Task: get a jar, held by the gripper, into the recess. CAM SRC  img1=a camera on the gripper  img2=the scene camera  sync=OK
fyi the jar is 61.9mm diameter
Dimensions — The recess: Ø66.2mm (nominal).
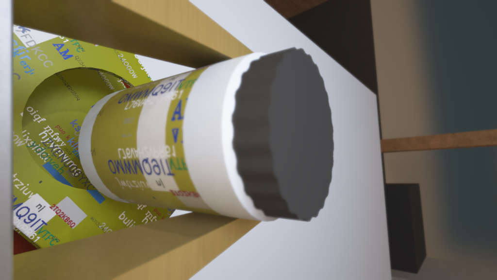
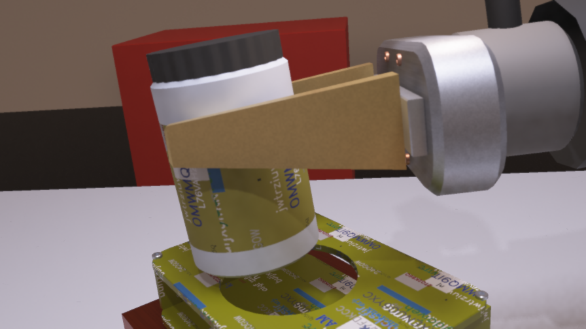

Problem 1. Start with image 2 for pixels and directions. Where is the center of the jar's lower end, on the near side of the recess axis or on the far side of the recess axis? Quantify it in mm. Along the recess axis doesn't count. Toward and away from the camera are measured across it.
Far side, 12 mm
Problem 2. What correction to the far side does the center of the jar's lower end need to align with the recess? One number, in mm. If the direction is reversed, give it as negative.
-12
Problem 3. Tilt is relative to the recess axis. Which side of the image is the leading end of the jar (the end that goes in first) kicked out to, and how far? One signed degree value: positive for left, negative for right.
-5°
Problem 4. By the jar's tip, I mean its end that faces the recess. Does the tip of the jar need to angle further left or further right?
Further left
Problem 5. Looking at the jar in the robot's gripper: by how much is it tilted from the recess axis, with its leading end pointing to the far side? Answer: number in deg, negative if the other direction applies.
-3
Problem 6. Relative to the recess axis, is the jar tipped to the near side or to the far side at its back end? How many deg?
Far side, 3 deg
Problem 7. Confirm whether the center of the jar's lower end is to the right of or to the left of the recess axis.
Left
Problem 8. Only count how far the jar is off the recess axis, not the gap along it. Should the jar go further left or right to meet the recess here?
right
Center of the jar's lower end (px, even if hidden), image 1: [136, 145]
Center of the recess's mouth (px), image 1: [100, 128]
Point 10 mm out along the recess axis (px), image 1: [108, 125]
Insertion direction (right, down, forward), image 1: [-0.77, 0.10, 0.63]
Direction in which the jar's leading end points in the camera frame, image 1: [-0.83, 0.05, 0.55]
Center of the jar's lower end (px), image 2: [257, 248]
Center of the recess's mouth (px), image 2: [288, 274]
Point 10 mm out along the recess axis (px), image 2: [286, 256]
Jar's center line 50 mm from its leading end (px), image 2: [236, 151]
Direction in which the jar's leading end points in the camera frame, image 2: [0.18, 0.95, 0.27]
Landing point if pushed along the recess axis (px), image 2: [259, 265]
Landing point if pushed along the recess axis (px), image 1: [128, 147]
